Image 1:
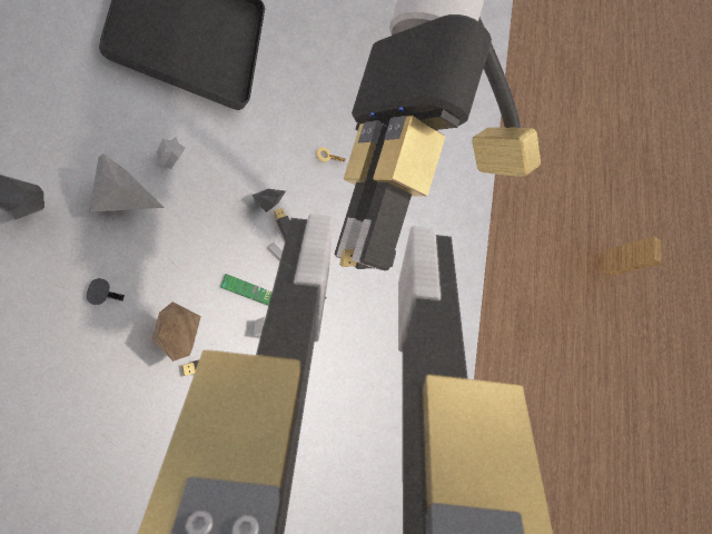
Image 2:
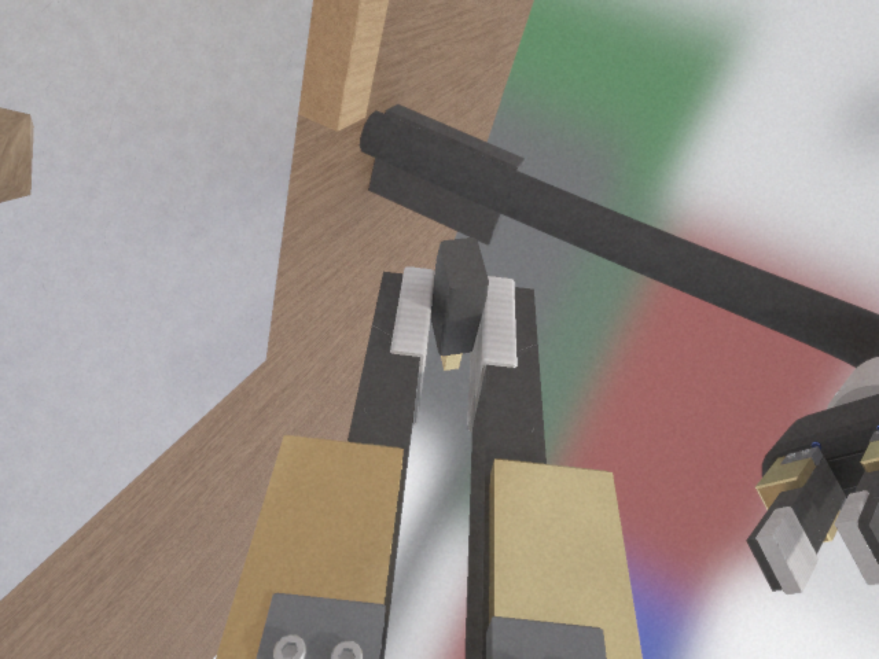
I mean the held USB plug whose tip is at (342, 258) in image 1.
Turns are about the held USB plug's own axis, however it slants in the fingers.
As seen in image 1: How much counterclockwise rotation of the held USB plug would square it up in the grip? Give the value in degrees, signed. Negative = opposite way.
16

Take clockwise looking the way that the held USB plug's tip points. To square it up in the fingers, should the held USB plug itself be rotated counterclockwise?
No

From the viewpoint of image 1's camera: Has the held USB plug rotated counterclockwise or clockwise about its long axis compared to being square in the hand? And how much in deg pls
Clockwise, 16°

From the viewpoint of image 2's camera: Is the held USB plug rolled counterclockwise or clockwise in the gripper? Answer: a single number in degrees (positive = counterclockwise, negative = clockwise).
16
